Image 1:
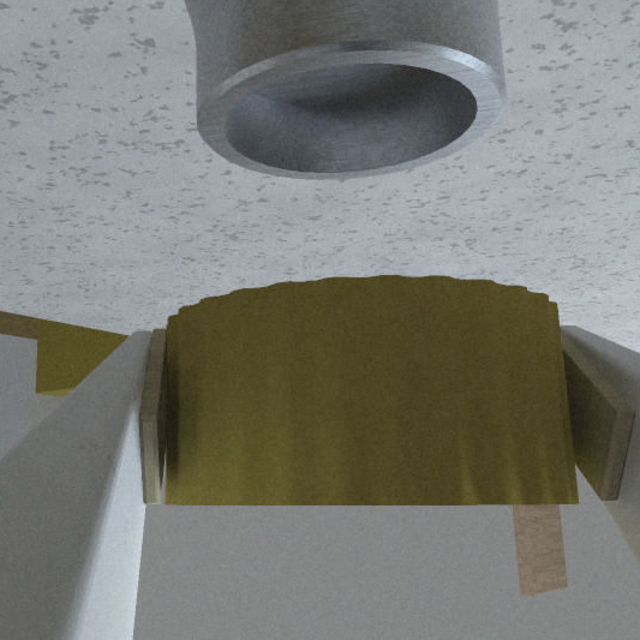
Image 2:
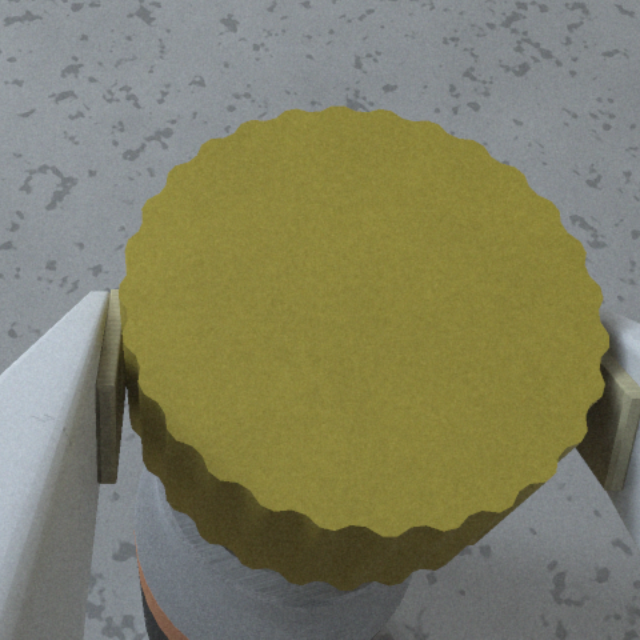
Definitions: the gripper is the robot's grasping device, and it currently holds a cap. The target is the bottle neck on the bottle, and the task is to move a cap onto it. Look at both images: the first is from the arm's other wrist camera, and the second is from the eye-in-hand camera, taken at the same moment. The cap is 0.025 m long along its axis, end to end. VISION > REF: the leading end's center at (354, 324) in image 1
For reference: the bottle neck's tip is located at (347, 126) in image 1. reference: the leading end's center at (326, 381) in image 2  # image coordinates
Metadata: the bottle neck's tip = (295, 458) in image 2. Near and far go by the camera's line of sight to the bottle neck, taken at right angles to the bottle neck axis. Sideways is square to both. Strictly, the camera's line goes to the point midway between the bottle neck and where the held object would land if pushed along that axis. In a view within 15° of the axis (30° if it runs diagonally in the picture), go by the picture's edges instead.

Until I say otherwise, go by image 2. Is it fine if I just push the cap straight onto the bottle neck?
Yes. It's lined up and straight, so slide it straight on.
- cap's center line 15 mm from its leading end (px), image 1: (359, 431)
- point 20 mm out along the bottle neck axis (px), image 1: (354, 254)
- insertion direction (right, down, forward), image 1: [-0.01, -0.97, 0.24]
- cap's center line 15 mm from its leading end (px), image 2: (345, 330)
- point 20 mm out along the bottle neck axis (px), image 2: (312, 411)
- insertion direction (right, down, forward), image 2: [0.00, 0.52, 0.85]
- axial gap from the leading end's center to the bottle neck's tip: 30.1 mm
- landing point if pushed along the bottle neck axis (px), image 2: (298, 457)
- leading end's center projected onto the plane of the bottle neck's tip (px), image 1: (344, 126)
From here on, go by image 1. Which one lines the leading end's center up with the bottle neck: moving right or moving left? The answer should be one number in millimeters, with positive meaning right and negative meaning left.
+0.5
